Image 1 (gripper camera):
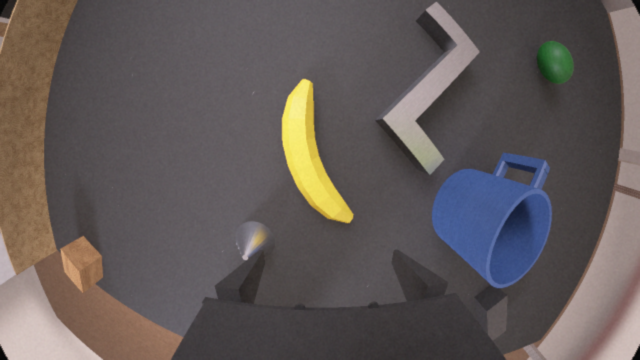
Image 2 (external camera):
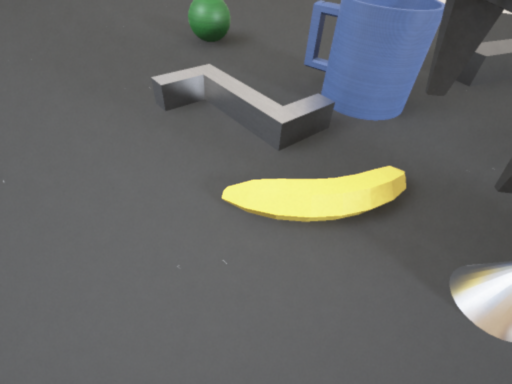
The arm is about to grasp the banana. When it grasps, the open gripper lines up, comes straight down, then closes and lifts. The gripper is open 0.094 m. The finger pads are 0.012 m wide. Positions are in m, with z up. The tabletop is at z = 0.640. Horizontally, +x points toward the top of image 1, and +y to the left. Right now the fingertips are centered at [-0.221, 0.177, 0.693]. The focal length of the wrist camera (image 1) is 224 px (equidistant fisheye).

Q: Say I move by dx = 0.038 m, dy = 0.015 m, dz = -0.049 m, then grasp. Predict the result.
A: It's held firmly, and lifts cleanly.
